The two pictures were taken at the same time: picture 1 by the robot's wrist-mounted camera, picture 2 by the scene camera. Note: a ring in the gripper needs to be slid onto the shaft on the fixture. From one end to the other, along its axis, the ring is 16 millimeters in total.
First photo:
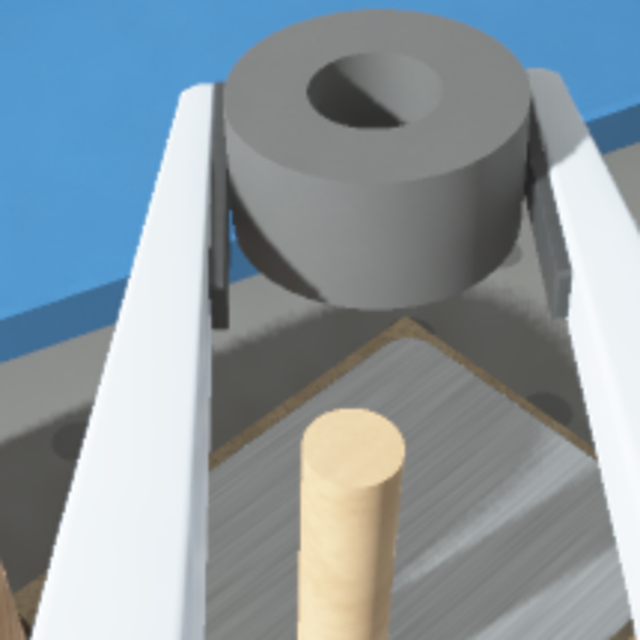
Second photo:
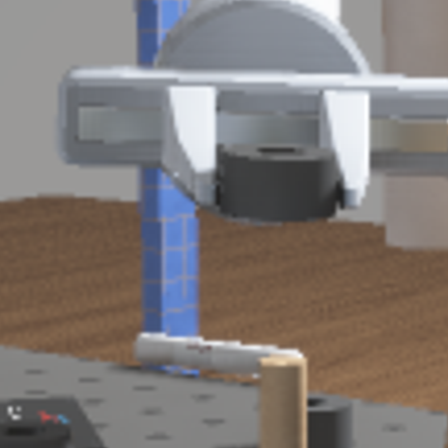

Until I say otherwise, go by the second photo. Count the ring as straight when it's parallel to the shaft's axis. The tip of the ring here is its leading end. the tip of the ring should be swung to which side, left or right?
right
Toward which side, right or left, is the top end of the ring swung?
right
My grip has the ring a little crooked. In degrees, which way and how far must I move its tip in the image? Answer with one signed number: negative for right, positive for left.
-3°
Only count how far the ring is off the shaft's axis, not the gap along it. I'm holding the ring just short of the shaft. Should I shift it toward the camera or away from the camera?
I should shift it toward the camera.
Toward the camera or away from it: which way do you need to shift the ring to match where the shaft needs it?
Toward
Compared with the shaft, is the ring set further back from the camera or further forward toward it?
Further back
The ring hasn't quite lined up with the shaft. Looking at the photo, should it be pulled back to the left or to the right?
It should be pulled back to the right.
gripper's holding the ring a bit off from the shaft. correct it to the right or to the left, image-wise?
to the right
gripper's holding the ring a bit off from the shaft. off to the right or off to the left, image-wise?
to the left
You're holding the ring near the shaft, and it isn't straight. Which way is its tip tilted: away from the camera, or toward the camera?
away
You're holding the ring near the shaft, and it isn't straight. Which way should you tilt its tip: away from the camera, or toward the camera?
toward
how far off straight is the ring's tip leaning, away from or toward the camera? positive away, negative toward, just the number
+3°
